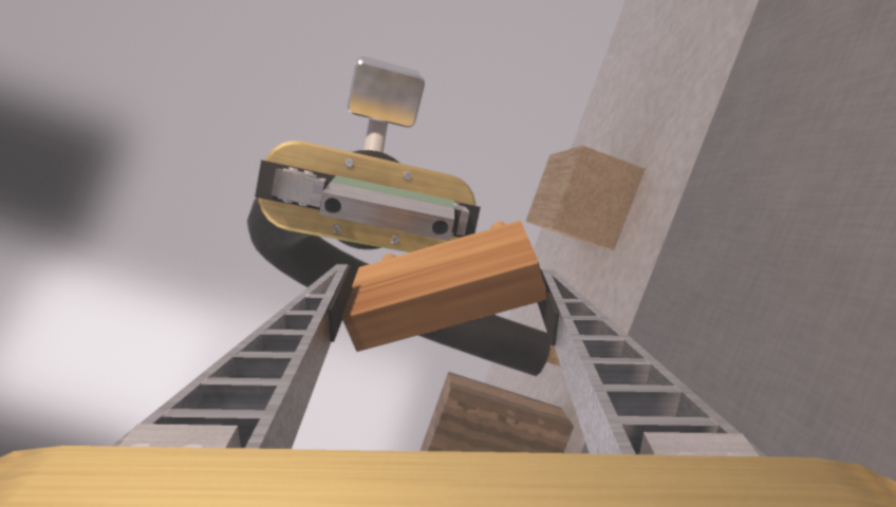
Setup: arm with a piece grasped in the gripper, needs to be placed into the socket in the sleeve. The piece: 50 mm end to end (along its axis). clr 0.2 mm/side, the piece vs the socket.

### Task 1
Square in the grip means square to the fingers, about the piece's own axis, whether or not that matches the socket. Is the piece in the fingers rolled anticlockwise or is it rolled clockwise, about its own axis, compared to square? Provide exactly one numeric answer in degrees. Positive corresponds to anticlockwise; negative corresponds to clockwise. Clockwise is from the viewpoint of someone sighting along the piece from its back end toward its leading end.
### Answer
+18
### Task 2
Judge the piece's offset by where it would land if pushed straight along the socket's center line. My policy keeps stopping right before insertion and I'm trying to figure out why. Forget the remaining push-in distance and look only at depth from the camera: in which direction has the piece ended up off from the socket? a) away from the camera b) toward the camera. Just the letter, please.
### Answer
a
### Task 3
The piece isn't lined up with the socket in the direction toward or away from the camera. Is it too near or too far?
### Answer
Too far
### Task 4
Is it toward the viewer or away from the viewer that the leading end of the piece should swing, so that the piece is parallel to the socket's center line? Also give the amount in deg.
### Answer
0°
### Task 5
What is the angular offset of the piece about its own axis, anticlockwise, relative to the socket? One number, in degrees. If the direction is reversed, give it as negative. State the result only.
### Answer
+29
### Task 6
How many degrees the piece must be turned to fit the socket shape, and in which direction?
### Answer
29° clockwise
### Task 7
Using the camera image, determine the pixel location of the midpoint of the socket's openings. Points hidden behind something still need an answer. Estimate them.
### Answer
(387, 217)
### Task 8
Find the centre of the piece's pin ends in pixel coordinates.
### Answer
(443, 244)
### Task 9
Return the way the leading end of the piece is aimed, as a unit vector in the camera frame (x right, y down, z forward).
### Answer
[-0.01, -0.38, 0.92]
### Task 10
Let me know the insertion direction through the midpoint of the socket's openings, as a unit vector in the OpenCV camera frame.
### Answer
[0.00, -0.38, 0.92]
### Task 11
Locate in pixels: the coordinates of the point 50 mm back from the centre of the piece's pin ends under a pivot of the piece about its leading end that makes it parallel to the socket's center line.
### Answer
(442, 308)
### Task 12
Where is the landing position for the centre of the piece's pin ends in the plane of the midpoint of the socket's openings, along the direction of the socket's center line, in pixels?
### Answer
(444, 233)
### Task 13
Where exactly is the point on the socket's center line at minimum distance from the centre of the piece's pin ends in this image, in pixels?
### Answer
(383, 227)
